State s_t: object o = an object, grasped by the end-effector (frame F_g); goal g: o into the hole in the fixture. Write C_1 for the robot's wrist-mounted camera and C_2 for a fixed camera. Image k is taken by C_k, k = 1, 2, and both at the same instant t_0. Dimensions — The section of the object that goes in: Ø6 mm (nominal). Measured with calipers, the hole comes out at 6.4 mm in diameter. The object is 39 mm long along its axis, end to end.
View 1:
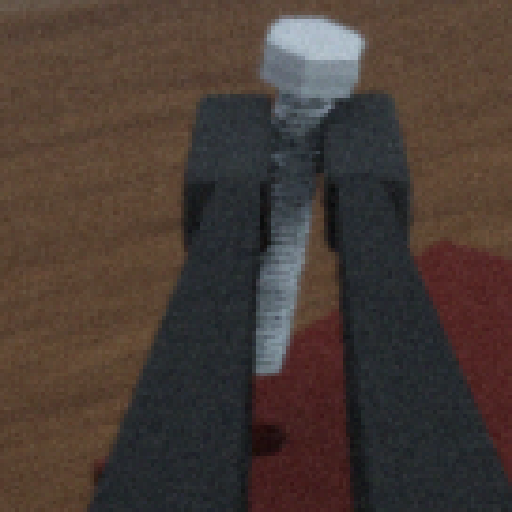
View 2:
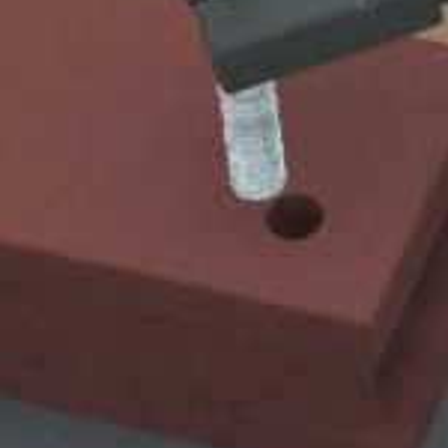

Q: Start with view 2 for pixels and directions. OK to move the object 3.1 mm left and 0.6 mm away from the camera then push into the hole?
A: No. That move goes the wrong way. Swing the object's top 4° left and 10° towards the camera, pivoting on its tip. Shift the object 3.1 mm right and 0.6 mm away from the camera. Then slide it straight in.
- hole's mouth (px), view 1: [258, 440]
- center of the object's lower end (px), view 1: [257, 360]
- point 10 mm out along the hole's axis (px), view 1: [258, 355]
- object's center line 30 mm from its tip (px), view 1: [302, 111]
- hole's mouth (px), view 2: [294, 217]
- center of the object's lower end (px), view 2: [258, 183]
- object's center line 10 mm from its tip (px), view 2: [250, 112]
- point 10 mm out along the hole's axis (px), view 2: [283, 159]
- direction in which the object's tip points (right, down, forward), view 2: [0.07, 0.76, 0.65]
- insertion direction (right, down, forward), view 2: [0.10, 0.63, 0.77]
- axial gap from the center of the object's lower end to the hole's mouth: 7.7 mm
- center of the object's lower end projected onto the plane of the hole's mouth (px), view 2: [268, 227]
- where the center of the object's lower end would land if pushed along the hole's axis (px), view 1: [257, 424]
